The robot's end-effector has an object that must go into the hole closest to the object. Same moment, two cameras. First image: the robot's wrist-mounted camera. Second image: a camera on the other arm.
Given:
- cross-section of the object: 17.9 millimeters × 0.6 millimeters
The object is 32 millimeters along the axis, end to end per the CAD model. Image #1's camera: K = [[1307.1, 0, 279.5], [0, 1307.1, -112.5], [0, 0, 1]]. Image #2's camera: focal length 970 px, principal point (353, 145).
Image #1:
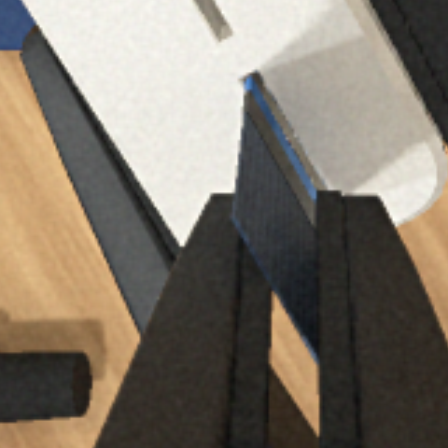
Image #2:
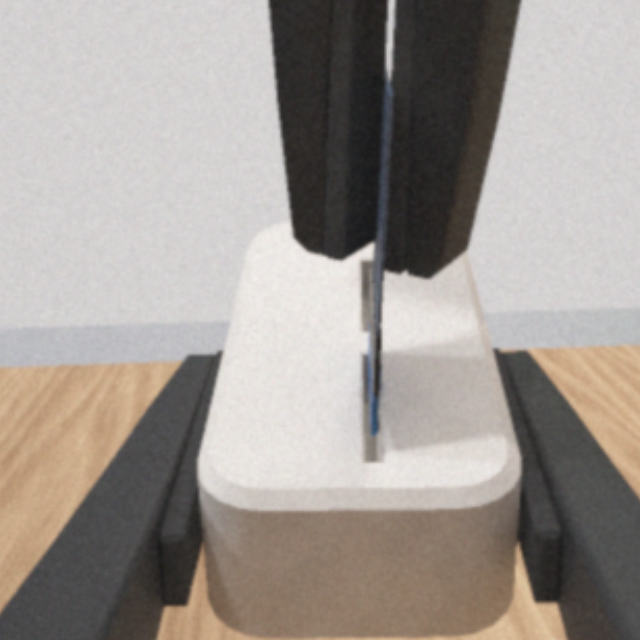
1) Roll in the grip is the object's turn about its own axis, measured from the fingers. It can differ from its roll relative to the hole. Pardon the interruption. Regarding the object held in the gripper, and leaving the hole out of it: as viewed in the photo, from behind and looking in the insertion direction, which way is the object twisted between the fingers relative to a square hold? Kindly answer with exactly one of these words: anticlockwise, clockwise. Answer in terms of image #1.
anticlockwise
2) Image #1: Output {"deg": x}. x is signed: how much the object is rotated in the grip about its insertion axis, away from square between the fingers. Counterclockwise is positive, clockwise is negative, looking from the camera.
{"deg": 28}
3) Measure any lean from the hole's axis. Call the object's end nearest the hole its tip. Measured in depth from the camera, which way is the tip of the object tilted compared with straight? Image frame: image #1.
Away from the camera
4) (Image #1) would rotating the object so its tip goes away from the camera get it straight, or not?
no
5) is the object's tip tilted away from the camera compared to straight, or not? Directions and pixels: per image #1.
yes
